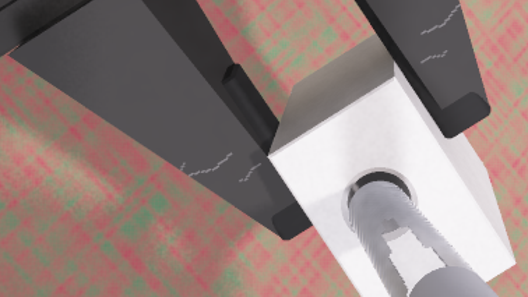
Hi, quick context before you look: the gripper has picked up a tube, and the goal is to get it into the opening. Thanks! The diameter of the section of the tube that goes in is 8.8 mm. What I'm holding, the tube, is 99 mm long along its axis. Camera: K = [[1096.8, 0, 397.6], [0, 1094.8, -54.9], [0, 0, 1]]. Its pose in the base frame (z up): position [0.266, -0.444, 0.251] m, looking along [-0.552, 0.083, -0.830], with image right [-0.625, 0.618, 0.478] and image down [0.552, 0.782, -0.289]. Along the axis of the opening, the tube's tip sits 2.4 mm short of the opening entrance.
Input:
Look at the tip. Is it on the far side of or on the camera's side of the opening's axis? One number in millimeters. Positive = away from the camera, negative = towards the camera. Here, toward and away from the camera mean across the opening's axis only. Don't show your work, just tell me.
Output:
0

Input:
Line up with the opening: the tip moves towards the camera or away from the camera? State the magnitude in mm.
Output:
0 mm

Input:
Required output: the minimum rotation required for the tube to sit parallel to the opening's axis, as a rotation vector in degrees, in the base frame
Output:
[-1, 11, 0]

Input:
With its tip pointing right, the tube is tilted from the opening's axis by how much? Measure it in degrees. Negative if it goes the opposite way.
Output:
-8

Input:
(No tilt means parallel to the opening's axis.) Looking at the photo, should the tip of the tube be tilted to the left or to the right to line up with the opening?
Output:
To the right.

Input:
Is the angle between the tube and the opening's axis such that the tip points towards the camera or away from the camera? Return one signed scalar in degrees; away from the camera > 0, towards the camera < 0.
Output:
8

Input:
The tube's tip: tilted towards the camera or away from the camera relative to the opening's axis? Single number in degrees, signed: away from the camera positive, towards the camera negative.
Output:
8

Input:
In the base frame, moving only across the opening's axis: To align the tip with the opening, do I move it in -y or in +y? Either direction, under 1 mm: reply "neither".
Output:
neither

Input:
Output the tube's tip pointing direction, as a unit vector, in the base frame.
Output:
[-0.42, 0.01, -0.91]
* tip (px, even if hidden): [378, 210]
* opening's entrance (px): [379, 205]
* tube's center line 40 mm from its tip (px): [432, 287]
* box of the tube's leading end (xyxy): [350, 182, 405, 239]
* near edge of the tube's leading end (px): [378, 182]
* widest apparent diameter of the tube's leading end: 57 px
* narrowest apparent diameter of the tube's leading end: 54 px
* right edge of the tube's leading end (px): [406, 210]
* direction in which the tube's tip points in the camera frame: [-0.16, 0.04, 0.99]
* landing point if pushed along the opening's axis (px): [378, 205]
